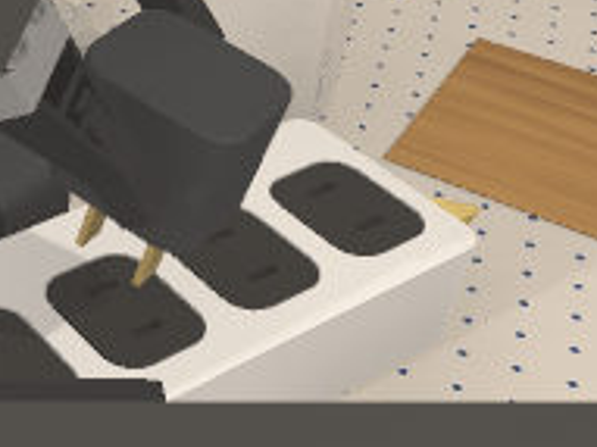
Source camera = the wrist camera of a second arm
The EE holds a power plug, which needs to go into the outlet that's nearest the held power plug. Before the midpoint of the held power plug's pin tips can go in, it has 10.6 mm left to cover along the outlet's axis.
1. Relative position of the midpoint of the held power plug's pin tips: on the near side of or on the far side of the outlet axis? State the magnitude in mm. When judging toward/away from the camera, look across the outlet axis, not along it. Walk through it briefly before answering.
Leading end at [115, 257], outlet at [124, 307]
Gap along the axis ≈ 10.6 mm
Pushed straight in, it lands at [110, 299]
Its miss has a component of 6.2 px to the far side
Scale that way ≈ 3.68 px/mm
Offset = 6.2 / 3.68 = 1.7 mm
=> far side, 1.7 mm
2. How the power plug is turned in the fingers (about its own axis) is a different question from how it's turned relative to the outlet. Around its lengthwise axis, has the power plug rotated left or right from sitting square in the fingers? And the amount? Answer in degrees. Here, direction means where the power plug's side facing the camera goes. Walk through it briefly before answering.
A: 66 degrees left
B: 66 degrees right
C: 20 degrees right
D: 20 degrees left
Across its leading end, its midline runs from [84, 236] to [147, 279]
Square in the fingers, that would run from [78, 244] to [152, 272]
So it's rolled about 20° left
=> D
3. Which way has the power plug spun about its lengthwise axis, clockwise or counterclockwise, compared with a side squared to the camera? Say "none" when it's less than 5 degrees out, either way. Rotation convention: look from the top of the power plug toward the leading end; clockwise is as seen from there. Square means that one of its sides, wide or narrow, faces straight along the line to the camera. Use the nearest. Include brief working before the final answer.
Across its leading end, its midline runs from [84, 236] to [147, 279]
Square to the camera, that would run from [78, 243] to [152, 272]
So it's rolled about 19° clockwise
=> clockwise
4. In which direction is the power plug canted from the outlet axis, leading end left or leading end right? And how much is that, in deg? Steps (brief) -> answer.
Leading end at [115, 257]
30 mm back along its center line: [163, 136]
If it were straight, that would be at [131, 126]
The difference has a component of 32.9 px right
At about 6.06 px/mm, that's 32.9 / 6.06 = 5.4 mm
Its top leans asin(5.4 / 30) = 10° that way, so its leading end points left
=> left, 10 degrees
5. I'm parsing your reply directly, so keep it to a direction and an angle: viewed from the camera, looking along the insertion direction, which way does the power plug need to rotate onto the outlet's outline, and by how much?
clockwise 19°
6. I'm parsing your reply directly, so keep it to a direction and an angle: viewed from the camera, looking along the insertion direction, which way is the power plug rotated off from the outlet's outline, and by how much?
counterclockwise 19°
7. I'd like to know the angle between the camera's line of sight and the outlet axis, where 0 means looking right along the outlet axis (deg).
46 degrees
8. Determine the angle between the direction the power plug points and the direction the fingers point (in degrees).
44 degrees
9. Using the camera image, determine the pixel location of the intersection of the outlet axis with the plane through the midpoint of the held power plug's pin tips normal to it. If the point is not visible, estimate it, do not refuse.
[129, 266]
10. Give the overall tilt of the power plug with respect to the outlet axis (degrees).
11 degrees
